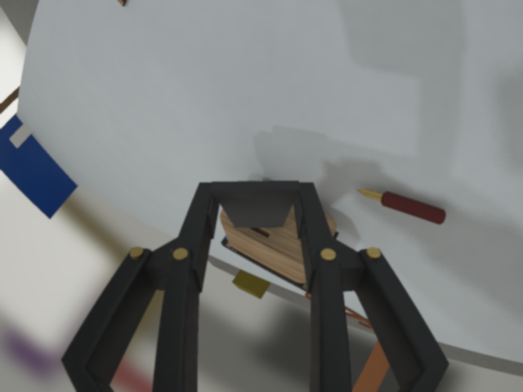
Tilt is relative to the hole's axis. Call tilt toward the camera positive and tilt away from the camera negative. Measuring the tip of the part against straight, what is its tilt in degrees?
-18°
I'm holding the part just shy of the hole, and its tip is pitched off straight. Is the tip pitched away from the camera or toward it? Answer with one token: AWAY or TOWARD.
AWAY
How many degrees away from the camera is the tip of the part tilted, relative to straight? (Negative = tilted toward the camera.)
18°
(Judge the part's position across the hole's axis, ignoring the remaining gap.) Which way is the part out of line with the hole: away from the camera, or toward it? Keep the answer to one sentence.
It is out of line toward the camera.
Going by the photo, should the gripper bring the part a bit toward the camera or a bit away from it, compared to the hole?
A bit away from the camera, 4 mm.
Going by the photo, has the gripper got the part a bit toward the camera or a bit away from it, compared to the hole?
A bit toward the camera, 4 mm.
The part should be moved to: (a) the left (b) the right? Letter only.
a
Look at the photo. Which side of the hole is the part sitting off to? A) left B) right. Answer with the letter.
B
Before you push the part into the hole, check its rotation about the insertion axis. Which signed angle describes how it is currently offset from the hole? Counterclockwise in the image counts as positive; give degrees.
+31°
